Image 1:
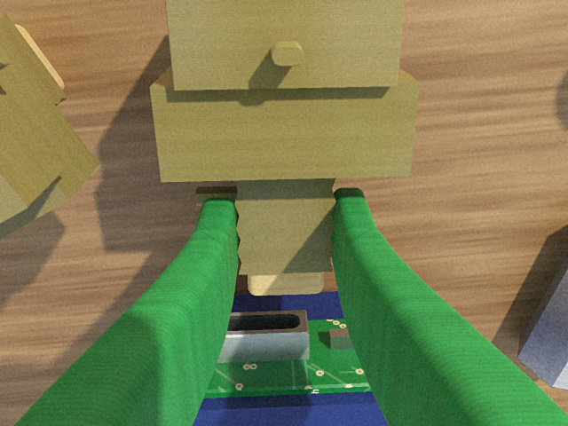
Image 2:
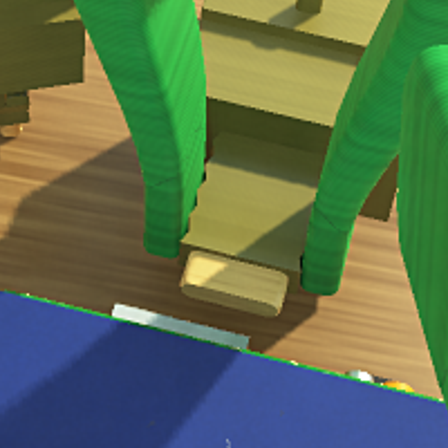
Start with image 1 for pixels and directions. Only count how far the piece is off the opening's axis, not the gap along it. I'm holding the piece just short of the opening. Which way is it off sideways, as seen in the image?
Right.
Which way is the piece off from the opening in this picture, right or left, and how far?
Right, 6 mm
